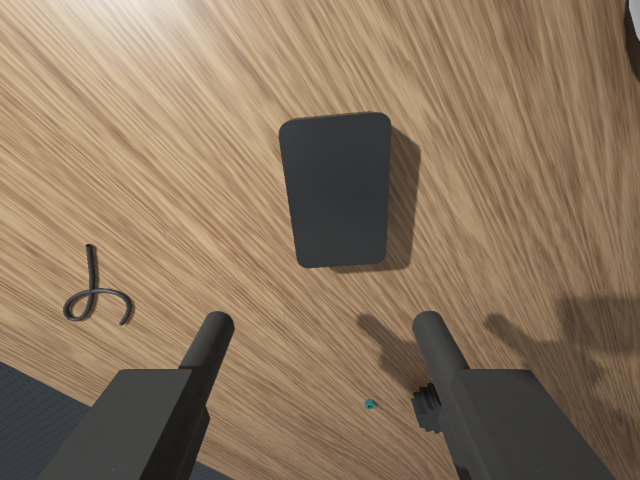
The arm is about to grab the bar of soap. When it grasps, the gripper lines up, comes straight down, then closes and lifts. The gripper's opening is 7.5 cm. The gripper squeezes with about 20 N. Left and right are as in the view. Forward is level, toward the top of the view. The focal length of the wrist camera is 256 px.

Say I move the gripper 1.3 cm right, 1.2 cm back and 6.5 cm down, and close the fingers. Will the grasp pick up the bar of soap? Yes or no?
No

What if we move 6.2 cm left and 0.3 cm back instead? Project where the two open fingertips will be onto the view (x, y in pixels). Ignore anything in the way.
(92, 326) and (265, 326)

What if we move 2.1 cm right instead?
(284, 322) and (462, 322)
